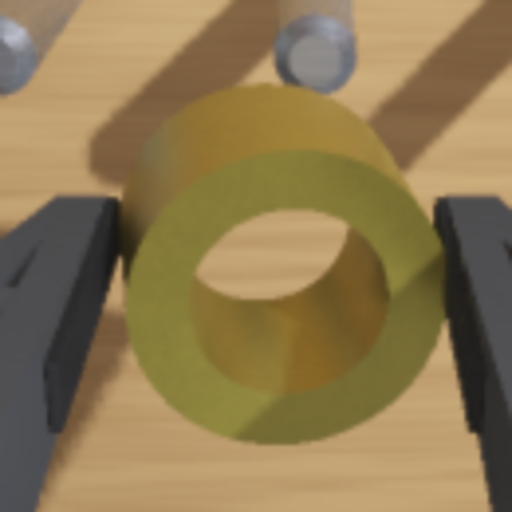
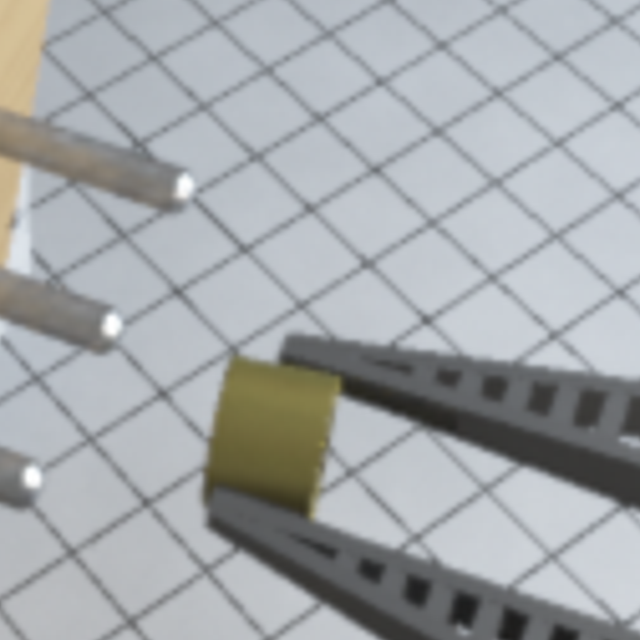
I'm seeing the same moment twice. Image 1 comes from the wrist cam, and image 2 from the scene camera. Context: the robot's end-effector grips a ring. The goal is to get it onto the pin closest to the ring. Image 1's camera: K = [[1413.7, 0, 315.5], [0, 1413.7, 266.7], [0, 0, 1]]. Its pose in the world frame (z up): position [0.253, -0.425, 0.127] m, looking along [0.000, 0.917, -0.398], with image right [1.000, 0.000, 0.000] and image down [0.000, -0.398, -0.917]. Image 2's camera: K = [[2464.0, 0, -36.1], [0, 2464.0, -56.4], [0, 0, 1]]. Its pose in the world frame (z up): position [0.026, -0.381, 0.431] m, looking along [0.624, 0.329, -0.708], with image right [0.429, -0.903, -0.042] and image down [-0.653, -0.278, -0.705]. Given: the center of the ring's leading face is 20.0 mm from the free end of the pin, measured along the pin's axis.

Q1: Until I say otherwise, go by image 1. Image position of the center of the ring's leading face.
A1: (262, 220)
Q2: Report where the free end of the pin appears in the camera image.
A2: (315, 60)
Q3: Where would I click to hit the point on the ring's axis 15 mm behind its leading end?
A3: (284, 288)
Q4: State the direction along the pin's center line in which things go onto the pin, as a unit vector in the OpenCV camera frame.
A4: [0.00, -0.40, 0.92]
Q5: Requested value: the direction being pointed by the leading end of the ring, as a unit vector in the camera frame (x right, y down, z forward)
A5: [-0.15, -0.40, 0.90]
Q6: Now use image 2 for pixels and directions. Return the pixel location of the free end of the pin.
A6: (119, 335)
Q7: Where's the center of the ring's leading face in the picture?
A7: (217, 429)
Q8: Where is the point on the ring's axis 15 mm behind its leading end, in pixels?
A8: (306, 449)
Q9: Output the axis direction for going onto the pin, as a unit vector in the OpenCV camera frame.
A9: [-0.90, -0.28, 0.33]
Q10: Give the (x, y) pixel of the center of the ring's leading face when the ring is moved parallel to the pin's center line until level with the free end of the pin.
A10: (107, 389)
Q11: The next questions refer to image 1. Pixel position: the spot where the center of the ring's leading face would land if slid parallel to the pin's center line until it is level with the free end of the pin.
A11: (269, 149)
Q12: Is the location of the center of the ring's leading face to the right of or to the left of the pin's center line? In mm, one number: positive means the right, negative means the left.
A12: -4.2
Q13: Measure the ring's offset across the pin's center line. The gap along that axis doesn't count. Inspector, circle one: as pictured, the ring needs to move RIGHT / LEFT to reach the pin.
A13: Right
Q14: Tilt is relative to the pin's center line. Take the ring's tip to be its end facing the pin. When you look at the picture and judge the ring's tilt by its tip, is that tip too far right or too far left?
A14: The tip is too far left.
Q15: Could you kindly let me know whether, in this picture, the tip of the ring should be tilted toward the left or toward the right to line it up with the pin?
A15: The tip should be tilted toward the right.
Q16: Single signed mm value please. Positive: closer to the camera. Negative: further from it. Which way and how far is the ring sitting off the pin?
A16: -9.7
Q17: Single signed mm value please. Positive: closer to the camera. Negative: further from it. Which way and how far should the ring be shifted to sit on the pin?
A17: 9.7
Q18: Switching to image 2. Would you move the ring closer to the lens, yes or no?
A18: Yes
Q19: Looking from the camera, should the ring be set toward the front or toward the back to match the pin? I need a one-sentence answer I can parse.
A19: It should be set toward the front.
